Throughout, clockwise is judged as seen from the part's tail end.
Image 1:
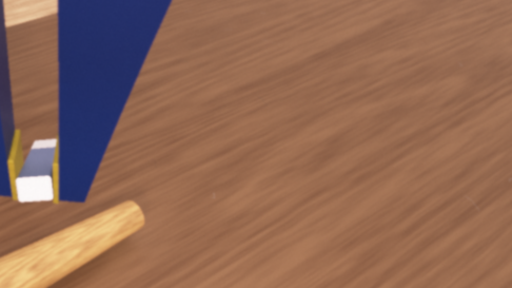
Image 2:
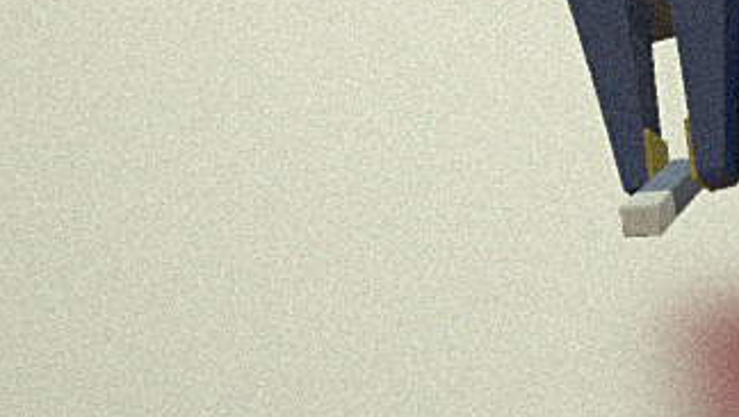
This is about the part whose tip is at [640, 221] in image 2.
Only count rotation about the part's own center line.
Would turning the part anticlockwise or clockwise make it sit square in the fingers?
Clockwise
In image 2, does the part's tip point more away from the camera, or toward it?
Toward
